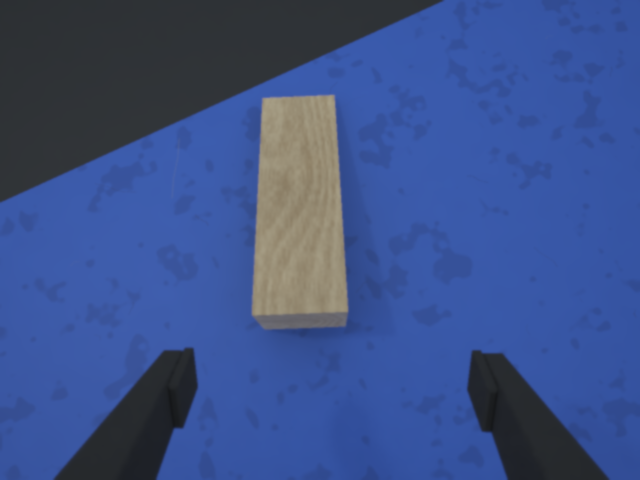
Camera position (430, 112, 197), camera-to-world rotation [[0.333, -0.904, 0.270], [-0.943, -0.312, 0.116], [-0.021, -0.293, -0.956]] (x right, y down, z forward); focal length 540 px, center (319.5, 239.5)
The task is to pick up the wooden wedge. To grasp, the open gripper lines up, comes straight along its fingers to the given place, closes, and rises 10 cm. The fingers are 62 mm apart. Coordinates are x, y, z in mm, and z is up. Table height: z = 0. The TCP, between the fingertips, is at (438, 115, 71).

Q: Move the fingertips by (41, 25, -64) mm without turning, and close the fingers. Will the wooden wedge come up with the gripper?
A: Yes.

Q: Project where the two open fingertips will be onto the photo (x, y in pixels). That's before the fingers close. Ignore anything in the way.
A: (220, 247) and (389, 248)

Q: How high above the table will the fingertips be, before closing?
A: 7 mm

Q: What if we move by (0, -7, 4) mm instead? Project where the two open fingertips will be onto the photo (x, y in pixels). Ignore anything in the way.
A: (221, 376) and (504, 379)

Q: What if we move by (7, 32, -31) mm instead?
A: (131, 315) and (342, 317)

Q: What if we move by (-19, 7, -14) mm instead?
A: (153, 436) and (405, 439)

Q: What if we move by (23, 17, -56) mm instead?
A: (216, 295) and (397, 296)

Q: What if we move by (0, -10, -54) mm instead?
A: (263, 388) and (457, 390)
